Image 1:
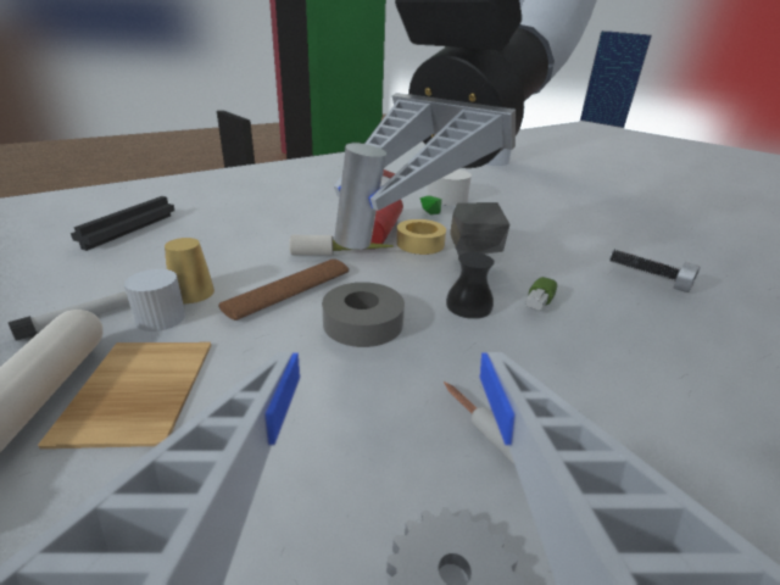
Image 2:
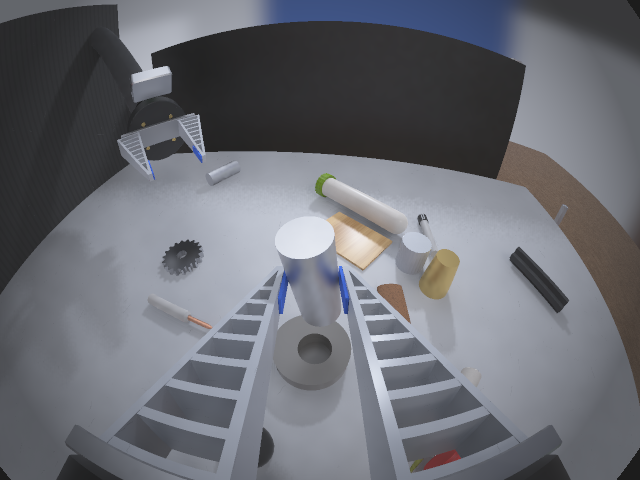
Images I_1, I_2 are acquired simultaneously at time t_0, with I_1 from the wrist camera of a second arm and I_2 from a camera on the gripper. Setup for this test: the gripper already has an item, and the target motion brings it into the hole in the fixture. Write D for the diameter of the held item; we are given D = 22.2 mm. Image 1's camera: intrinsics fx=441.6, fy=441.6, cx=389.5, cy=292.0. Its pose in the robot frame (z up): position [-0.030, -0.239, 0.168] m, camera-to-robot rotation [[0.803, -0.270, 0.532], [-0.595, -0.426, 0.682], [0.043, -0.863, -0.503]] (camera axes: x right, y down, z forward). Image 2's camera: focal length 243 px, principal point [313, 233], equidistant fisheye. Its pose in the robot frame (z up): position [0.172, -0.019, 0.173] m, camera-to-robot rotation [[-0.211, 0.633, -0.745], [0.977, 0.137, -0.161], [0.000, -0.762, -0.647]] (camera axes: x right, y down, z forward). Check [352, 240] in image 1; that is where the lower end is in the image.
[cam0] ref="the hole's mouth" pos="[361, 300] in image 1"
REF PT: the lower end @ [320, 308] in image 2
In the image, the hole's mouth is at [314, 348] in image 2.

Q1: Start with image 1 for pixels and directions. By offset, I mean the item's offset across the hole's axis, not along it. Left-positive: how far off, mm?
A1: 6.2 mm

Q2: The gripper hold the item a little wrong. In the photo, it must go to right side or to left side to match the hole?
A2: Right side

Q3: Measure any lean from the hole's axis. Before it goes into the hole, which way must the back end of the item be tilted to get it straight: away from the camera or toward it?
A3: The back end must be tilted 3° away from the camera.

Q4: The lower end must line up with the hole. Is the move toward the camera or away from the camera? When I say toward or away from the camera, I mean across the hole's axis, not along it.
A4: Away

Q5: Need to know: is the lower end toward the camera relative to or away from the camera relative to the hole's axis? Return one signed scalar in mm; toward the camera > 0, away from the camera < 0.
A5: 1.8

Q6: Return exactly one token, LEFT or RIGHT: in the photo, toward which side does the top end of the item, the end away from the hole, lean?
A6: RIGHT
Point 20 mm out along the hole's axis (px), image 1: [362, 273]
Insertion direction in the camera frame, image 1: [-0.04, 0.86, 0.50]
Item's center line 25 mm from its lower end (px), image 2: [314, 282]
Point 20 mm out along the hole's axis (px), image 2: [315, 336]
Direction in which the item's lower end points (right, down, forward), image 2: [0.13, 0.72, 0.68]
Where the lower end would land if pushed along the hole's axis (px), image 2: [319, 341]
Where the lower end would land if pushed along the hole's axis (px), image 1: [352, 301]

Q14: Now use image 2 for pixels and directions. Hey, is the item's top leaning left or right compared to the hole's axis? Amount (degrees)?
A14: 8° left
